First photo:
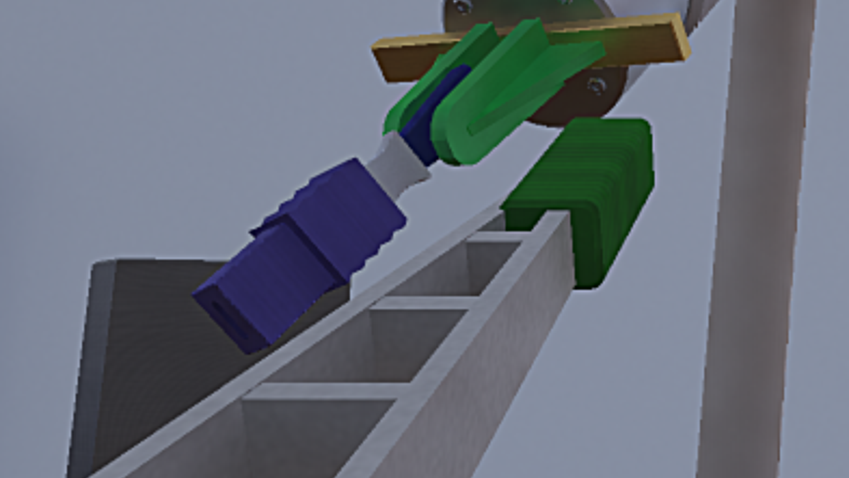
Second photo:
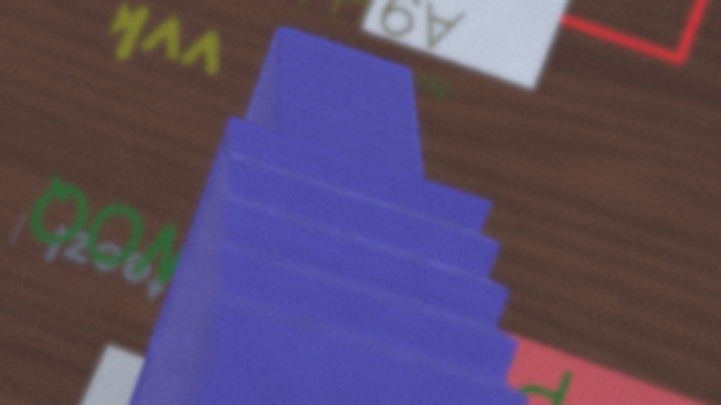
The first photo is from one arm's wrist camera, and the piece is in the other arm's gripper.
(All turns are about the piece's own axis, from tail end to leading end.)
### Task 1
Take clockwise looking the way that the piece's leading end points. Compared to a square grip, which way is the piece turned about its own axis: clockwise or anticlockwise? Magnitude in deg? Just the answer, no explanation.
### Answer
clockwise, 19 deg
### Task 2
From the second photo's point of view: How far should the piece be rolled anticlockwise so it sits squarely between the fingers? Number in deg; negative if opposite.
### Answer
19
